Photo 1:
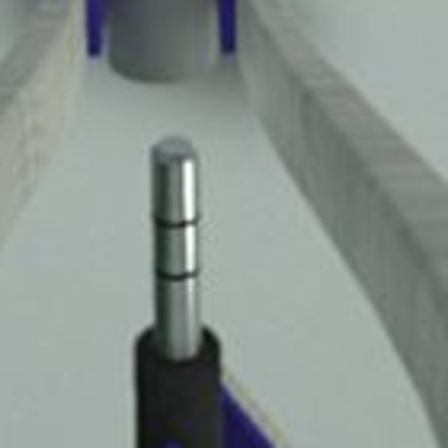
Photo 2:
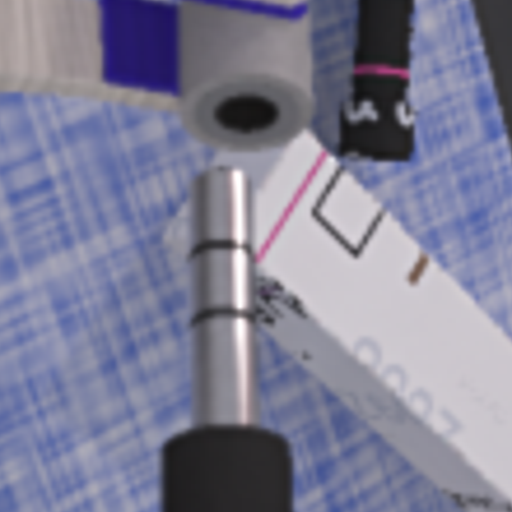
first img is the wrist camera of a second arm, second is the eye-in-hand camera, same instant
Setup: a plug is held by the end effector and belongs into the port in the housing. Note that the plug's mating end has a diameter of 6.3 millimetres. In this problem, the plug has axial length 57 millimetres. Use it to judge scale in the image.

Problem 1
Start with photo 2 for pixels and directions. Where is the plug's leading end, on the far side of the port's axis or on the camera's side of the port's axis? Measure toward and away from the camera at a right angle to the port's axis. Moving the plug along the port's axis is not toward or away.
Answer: camera's side
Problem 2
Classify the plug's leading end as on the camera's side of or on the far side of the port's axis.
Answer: camera's side
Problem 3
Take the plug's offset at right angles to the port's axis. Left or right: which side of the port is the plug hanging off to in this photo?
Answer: left
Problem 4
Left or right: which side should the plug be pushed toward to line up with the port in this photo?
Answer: right
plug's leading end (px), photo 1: [174, 144]
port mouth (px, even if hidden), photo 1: [161, 58]
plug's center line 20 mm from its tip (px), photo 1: [176, 282]
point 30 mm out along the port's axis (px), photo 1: [165, 264]
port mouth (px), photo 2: [246, 113]
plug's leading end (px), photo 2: [220, 179]
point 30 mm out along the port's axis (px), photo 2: [254, 367]
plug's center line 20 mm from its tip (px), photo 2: [224, 355]
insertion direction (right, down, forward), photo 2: [-0.03, -0.88, 0.48]
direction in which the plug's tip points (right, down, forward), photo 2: [-0.03, -0.88, 0.48]
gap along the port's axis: 10.0 mm
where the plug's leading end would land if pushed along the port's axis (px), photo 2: [218, 98]
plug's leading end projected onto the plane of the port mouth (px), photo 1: [173, 71]
